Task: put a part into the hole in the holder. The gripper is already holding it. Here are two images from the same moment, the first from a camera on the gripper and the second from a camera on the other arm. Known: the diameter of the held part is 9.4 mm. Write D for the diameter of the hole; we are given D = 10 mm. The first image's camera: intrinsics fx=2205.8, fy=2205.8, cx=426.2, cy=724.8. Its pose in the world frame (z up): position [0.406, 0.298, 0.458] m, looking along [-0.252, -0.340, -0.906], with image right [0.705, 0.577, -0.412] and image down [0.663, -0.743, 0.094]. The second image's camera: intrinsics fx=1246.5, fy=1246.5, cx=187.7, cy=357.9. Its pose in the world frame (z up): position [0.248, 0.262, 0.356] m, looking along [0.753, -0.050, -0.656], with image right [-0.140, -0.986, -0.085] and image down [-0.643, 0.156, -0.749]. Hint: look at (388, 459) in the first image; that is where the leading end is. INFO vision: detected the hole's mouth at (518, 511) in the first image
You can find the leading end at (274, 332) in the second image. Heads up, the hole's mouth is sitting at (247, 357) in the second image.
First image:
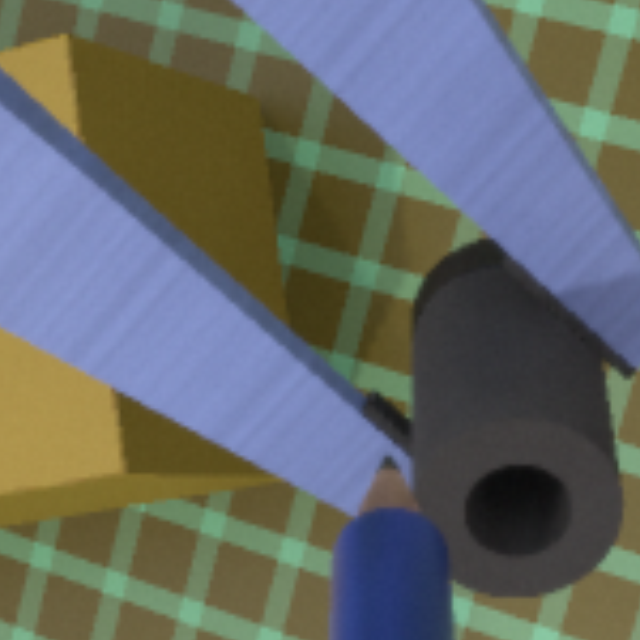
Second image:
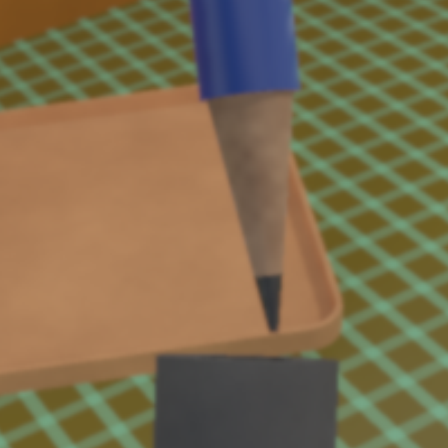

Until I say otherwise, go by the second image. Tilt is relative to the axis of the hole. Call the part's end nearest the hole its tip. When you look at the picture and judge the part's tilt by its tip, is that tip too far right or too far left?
The tip is too far right.
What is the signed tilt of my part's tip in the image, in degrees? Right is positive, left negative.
7.7°
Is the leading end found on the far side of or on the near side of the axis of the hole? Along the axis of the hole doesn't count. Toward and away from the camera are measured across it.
near side
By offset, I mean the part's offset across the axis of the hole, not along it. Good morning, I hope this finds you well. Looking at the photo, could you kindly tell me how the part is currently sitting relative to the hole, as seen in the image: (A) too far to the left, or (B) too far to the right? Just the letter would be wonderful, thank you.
B
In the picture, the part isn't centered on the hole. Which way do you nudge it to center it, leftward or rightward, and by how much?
Leftward, 3 mm
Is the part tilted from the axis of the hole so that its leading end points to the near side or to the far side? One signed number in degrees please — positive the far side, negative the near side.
6.1
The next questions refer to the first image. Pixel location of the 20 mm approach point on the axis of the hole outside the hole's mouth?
(528, 637)
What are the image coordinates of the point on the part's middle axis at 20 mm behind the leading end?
(390, 550)
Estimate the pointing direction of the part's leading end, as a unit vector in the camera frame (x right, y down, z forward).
[-0.02, -0.47, 0.88]
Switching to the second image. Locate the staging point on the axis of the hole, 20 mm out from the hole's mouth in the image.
(253, 169)
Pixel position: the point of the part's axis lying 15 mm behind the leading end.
(257, 174)
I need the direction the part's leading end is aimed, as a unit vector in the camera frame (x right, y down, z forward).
[0.11, 0.99, 0.13]
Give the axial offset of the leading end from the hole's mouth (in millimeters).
3
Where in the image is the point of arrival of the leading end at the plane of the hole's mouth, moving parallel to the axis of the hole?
(273, 363)
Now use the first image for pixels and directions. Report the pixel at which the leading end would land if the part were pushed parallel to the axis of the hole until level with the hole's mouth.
(388, 442)
